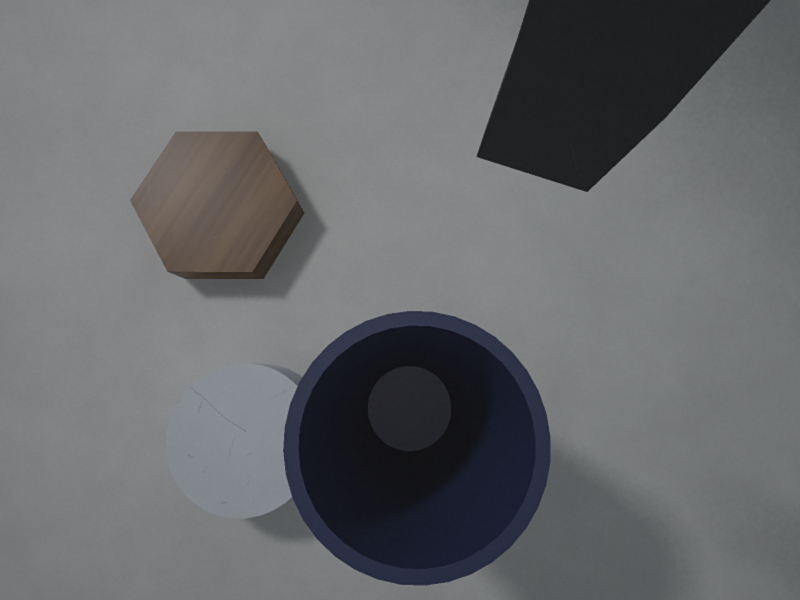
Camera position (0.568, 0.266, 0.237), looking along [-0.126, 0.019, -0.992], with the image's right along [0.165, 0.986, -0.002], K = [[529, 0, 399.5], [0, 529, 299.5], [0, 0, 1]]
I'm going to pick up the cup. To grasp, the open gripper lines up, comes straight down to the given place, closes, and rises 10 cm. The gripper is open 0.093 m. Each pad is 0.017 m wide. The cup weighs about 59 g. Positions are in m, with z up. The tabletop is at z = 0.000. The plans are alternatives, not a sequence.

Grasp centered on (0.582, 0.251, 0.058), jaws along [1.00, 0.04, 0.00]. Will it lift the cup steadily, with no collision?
Yes.

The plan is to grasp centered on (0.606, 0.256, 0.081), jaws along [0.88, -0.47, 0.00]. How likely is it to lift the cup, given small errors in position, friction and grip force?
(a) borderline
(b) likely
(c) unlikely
c

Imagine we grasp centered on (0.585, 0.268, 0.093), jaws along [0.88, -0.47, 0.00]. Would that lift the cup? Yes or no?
Yes

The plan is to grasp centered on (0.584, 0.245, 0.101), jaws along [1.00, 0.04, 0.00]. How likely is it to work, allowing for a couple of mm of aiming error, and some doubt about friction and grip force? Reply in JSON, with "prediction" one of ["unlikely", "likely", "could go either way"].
{"prediction": "could go either way"}

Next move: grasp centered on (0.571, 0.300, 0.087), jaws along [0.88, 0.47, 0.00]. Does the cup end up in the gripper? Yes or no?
No

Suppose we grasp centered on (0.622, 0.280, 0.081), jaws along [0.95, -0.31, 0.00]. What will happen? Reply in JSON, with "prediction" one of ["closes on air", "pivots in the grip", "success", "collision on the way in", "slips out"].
{"prediction": "collision on the way in"}

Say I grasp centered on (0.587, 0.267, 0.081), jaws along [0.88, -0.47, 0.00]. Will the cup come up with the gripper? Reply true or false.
true

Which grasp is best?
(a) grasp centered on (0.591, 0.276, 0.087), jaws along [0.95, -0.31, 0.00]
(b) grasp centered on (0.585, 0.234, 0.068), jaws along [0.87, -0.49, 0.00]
(a)

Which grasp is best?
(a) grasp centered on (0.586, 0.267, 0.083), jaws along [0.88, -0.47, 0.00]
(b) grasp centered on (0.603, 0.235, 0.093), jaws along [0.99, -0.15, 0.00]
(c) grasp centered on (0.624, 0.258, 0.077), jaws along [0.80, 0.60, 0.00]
(a)
